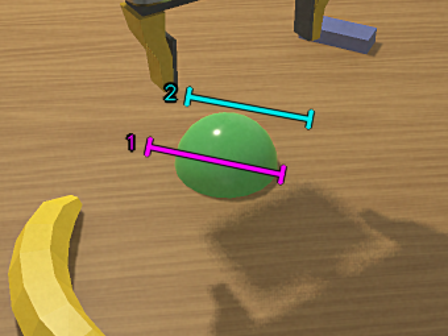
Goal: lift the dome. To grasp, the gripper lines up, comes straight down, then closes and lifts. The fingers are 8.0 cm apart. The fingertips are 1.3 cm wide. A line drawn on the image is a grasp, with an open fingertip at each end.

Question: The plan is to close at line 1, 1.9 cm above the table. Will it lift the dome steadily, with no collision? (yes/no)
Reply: no
